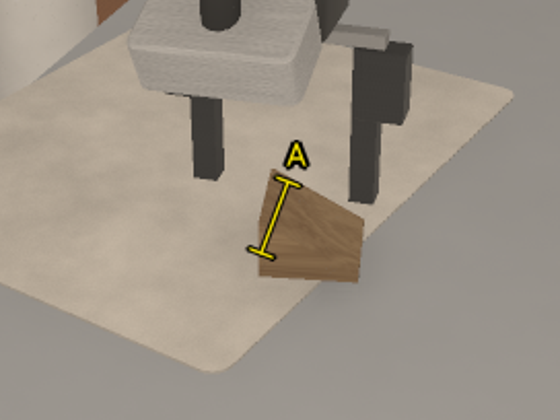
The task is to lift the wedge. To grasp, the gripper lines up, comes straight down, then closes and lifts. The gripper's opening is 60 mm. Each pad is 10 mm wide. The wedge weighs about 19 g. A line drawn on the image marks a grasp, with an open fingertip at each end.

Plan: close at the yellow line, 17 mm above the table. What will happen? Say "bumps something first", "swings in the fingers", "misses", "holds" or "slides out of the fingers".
holds
